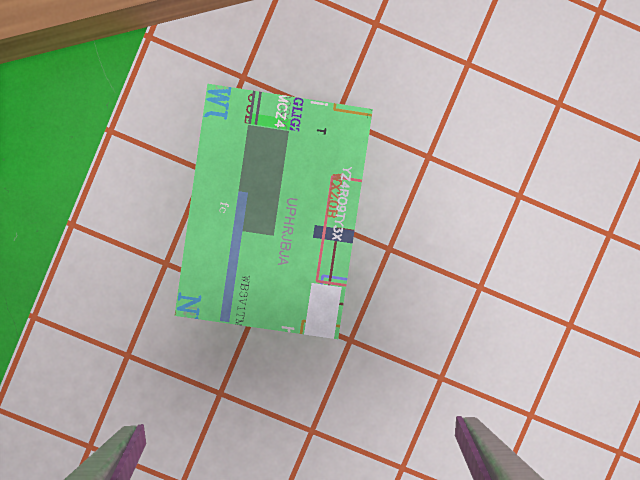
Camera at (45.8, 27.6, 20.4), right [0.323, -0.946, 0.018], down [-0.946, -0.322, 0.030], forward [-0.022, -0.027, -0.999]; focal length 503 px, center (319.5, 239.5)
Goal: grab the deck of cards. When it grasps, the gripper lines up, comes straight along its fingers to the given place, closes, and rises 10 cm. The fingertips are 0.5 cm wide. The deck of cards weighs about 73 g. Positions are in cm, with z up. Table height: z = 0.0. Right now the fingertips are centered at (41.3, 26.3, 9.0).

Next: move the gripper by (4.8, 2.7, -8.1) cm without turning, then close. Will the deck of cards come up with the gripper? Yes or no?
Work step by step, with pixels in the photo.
Open fingertips: (186, 206) and (369, 203)
Their height above the table: 0.8 cm
Way in: clear.
The fingers overlap it by 1.0 cm from their tips.
Width at the pads: 6.2 cm
Once gripped, the pads press on it about 10° from head-on.
Weight: about 73 g
Center of mass: (275, 213)
The pads can hold that.
Answer: Yes

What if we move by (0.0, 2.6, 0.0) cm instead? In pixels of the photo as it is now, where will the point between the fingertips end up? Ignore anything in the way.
(191, 395)
